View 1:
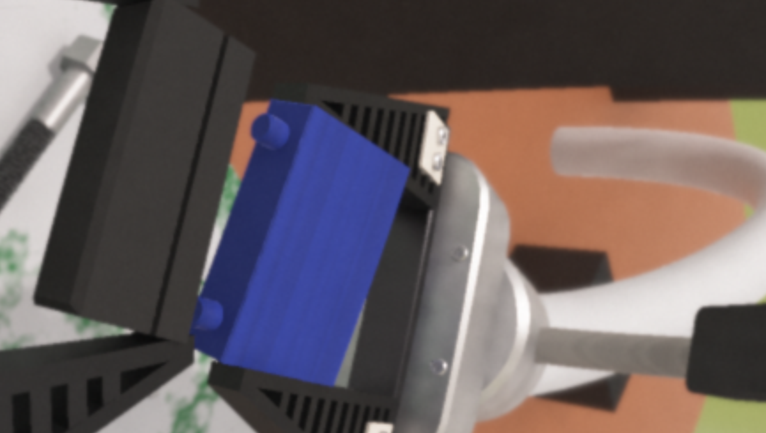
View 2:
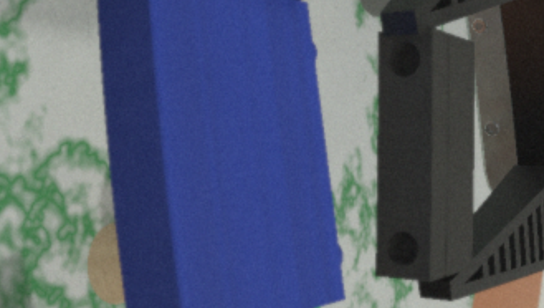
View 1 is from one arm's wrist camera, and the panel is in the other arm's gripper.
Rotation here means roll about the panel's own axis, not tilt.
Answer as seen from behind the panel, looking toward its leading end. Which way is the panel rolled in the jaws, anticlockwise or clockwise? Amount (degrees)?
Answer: anticlockwise, 9°

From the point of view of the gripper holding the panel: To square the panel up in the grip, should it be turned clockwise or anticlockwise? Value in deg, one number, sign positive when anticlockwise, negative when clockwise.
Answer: -9
